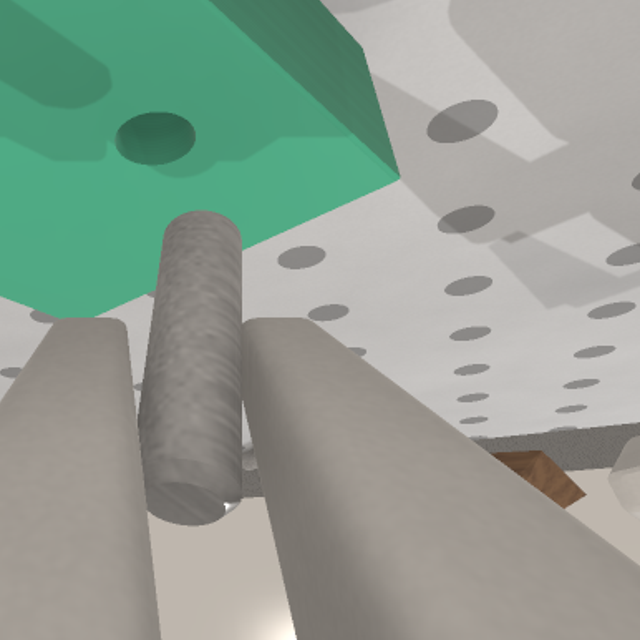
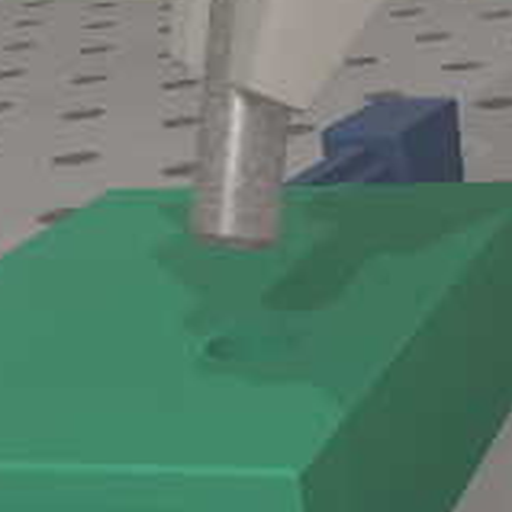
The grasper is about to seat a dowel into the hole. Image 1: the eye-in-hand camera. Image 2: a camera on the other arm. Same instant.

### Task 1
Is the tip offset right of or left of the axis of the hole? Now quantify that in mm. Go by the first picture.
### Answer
4.5 mm right
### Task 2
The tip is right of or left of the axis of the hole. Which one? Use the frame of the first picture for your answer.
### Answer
Right
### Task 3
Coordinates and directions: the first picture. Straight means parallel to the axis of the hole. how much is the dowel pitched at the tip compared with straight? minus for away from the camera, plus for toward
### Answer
-20°
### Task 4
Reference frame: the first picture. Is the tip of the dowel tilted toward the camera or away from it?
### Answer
away
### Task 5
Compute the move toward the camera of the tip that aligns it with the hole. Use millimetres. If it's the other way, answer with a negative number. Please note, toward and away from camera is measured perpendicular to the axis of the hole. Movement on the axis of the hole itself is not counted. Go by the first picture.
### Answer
2.7
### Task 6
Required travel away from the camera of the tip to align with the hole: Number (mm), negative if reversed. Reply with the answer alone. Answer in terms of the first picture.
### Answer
-2.7
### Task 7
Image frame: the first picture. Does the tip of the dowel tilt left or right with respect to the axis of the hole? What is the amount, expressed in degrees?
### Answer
7° right
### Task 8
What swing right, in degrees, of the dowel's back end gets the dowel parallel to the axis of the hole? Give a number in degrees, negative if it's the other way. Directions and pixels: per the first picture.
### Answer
7
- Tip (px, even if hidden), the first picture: (202, 234)
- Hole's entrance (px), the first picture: (155, 140)
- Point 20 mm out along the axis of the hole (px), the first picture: (164, 291)
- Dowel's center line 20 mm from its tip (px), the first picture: (192, 376)
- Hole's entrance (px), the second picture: (252, 342)
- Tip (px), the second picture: (232, 247)
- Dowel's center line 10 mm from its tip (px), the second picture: (242, 145)
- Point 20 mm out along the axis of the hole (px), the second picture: (220, 155)
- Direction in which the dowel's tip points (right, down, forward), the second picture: [-0.11, 0.99, 0.08]
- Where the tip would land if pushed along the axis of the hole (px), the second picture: (251, 360)
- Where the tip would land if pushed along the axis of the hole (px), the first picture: (194, 150)
